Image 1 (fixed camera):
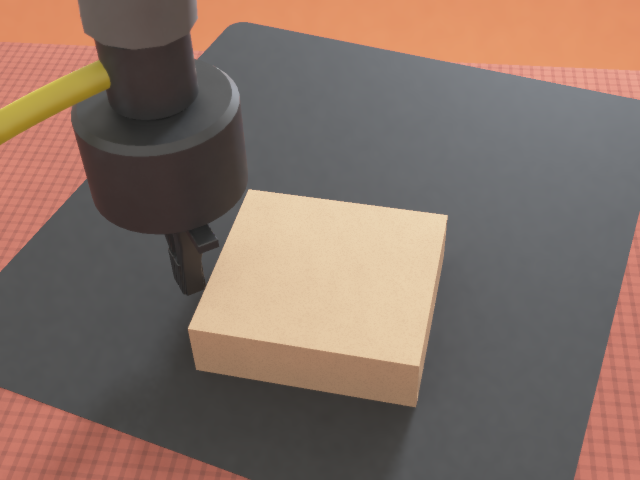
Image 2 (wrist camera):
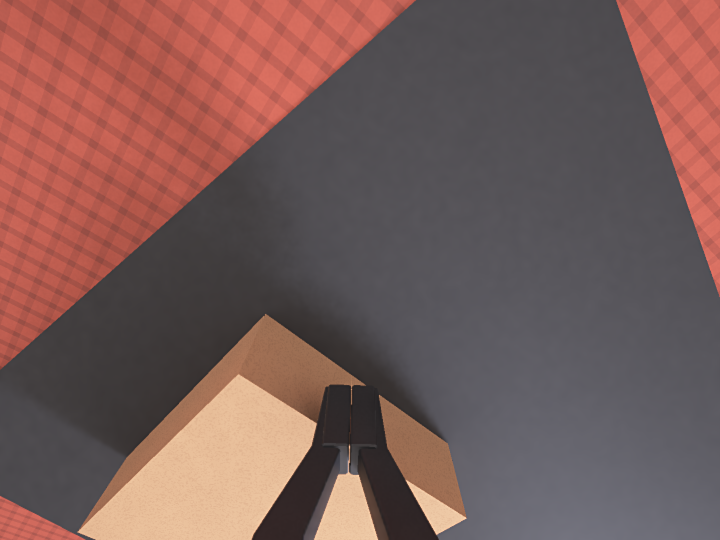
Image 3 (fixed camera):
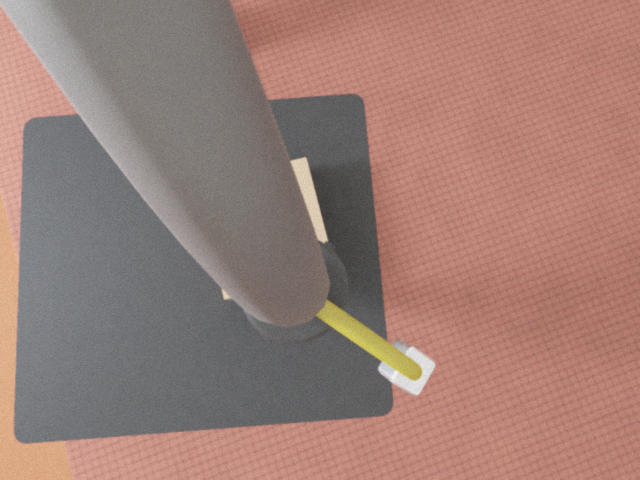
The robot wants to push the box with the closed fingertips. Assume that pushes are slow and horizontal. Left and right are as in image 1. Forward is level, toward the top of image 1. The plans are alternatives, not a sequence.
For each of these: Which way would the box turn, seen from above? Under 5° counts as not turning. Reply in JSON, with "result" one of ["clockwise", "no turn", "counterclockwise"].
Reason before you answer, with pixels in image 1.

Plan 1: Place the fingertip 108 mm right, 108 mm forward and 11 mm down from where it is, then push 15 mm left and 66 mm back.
Center of mass: (325, 290)
Path: (362, 176) to (342, 242)
Looking along the push, its line passes 2 mm left of the center of mass.
That leaves almost no lever to turn it.
Answer: {"result": "no turn"}

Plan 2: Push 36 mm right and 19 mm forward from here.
Center of mass: (325, 290)
Path: (189, 282) to (250, 258)
Looking along the push, its line passes 36 mm left of the center of mass.
Pushing on the left turns it clockwise.
Answer: {"result": "clockwise"}
